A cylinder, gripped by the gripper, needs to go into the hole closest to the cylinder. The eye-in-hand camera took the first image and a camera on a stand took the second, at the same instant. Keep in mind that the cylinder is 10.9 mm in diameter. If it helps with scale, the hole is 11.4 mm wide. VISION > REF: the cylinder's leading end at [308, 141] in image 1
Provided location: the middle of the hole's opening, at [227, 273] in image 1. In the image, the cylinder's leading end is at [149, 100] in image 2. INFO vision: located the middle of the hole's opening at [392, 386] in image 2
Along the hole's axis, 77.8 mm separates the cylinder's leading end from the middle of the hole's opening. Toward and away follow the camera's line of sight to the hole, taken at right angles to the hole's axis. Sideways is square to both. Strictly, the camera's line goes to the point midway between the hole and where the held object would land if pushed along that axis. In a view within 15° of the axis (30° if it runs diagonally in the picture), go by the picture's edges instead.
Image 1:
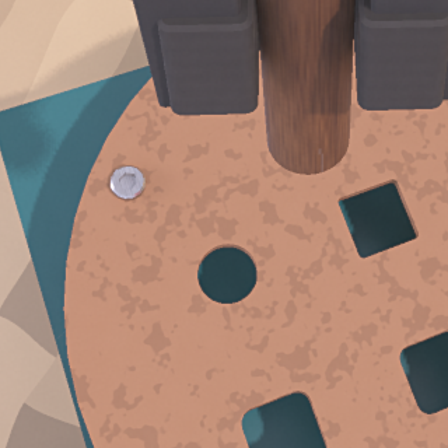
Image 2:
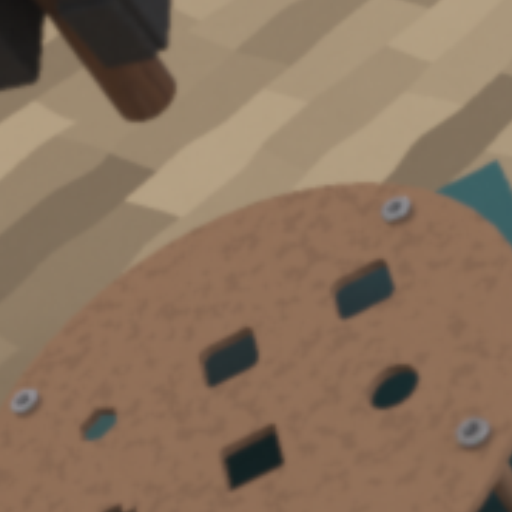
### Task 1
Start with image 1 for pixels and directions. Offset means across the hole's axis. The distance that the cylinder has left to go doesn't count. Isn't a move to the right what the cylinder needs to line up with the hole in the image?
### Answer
No
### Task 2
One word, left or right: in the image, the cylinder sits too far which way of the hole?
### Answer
right
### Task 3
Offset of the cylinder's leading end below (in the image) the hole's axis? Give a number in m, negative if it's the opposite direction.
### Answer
-0.0003
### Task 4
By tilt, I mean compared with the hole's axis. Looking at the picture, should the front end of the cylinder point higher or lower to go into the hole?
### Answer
higher
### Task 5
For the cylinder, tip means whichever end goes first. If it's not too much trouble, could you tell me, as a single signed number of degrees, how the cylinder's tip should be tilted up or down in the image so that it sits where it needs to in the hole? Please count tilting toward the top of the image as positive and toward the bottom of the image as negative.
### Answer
+9.3°
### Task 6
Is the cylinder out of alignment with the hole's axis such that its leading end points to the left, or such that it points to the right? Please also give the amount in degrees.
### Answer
5.9° right
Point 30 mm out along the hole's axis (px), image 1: [233, 233]
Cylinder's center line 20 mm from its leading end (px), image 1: [307, 61]
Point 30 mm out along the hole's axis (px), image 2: [322, 282]
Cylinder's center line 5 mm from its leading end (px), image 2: [136, 81]
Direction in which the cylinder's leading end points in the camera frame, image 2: [0.31, 0.45, 0.84]
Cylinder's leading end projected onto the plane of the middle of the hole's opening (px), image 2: [354, 394]
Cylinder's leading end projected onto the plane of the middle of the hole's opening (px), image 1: [270, 273]
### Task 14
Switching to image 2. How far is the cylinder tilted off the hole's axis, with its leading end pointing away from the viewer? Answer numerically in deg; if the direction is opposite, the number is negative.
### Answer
11.1
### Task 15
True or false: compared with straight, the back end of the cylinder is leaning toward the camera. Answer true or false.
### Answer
true
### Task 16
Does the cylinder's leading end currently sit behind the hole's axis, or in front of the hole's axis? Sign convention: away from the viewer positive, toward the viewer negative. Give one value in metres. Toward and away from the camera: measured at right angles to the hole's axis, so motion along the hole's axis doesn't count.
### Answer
0.0043
